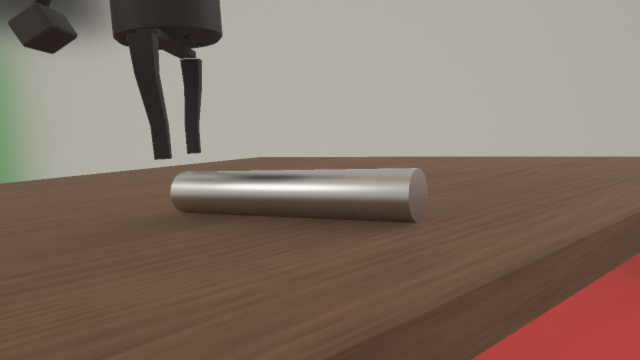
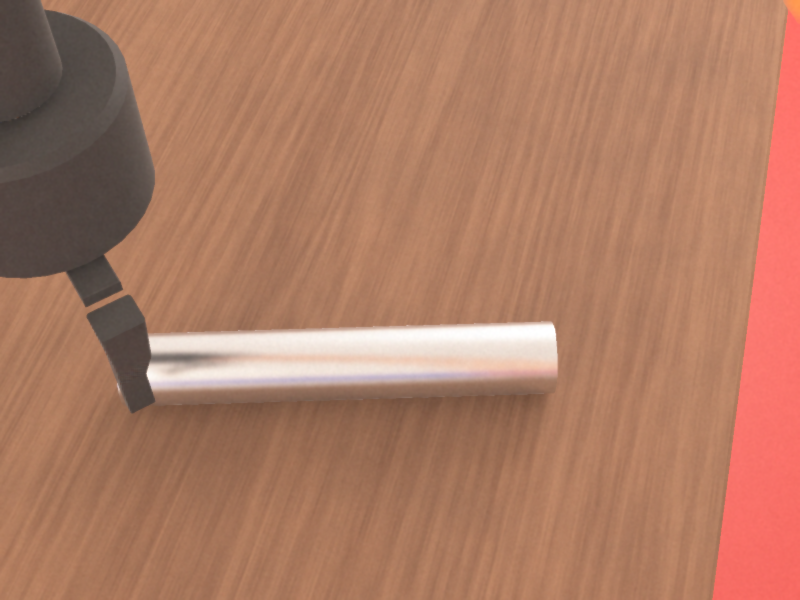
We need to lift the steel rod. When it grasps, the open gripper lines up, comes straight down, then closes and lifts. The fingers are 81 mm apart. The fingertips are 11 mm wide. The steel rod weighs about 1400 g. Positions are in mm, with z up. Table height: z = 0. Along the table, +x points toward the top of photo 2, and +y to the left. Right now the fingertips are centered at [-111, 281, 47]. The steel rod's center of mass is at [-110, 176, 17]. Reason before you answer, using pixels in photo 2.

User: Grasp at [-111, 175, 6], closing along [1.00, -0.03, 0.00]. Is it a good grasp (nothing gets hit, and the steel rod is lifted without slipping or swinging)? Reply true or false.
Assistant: Open fingertips: [336, 454] and [346, 308]
Their height above the table: 6 mm
Way in: clear.
The fingers overlap it by 28 mm from their tips.
Width at the pads: 33 mm
Once gripped, the pads press on it head-on.
Weight: about 1400 g
Center of mass: [339, 363], 1 mm horizontally from the middle of where it's gripped
The pads can hold that.
Answer: true
